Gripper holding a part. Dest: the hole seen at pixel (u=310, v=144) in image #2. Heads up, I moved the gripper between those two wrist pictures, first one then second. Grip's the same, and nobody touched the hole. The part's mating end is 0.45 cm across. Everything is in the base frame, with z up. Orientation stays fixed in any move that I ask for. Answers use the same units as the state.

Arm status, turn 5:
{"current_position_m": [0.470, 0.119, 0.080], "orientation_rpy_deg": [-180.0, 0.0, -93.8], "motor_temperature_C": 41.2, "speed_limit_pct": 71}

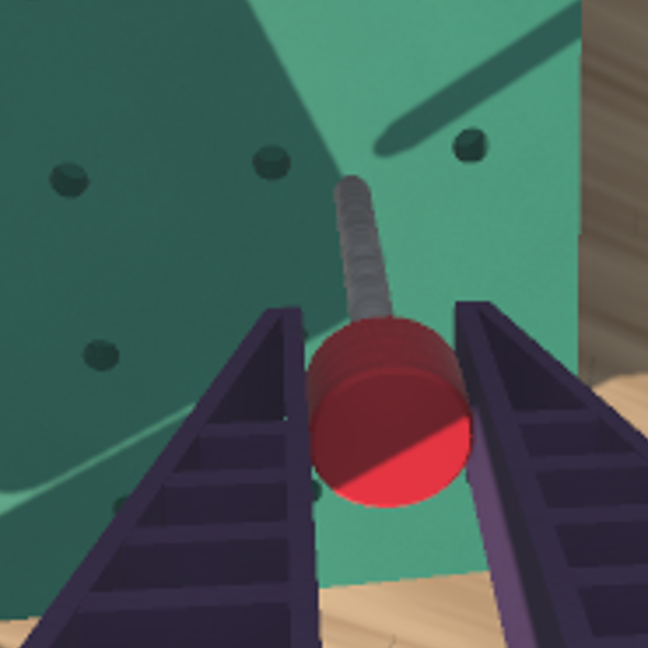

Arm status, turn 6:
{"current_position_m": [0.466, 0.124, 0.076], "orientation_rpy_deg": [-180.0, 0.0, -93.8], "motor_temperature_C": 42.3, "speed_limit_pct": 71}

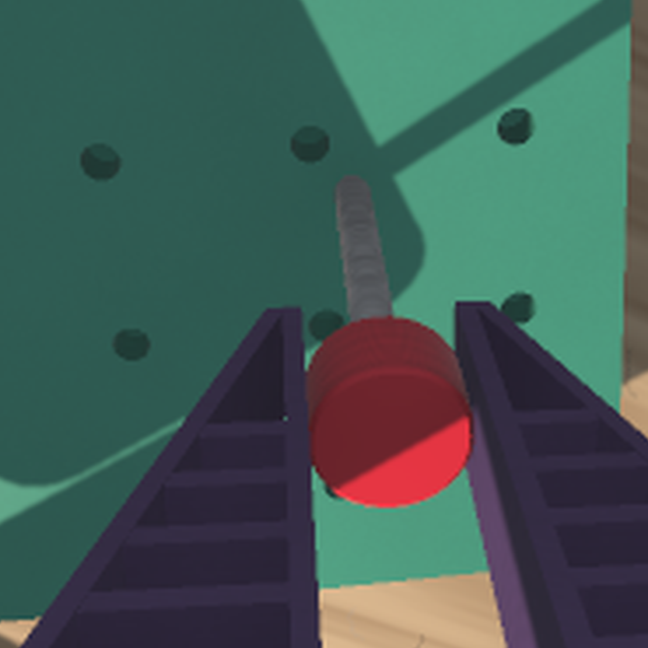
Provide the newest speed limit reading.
71%
